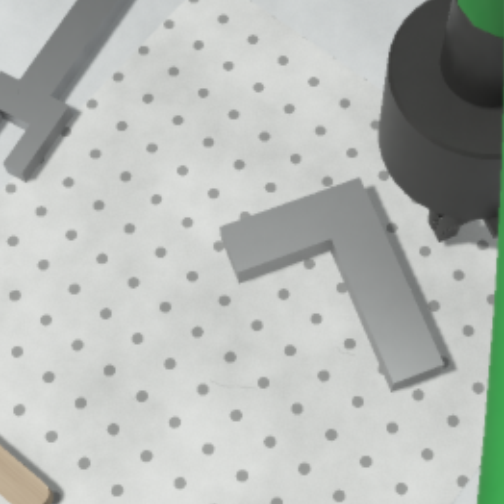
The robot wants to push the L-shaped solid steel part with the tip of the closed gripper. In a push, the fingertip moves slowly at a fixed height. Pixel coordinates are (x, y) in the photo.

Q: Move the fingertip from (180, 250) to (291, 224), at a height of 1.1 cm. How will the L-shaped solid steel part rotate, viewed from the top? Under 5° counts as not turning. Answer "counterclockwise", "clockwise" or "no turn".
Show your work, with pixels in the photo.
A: In the photo, it goes mostly right.
The center of mass is at (343, 268).
The push's line passes above the center of mass.
Pushing right, above the center of mass, turns it clockwise.
Answer: clockwise
